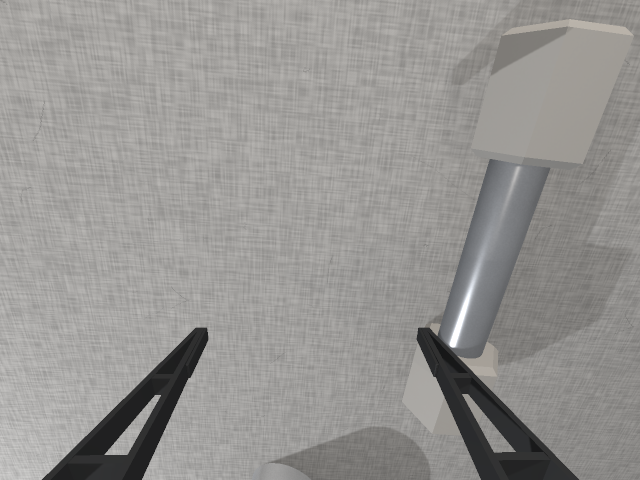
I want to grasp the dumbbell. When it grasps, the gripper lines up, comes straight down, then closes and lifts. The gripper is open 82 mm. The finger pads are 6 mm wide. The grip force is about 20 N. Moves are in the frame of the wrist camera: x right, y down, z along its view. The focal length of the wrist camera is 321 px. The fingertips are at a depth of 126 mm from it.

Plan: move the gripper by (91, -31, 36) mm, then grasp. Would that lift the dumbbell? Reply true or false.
true

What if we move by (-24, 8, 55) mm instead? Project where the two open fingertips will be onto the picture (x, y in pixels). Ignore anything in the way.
(199, 320) and (345, 320)

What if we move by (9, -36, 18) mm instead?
(242, 240) and (424, 241)

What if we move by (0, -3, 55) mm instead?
(242, 300) and (387, 300)
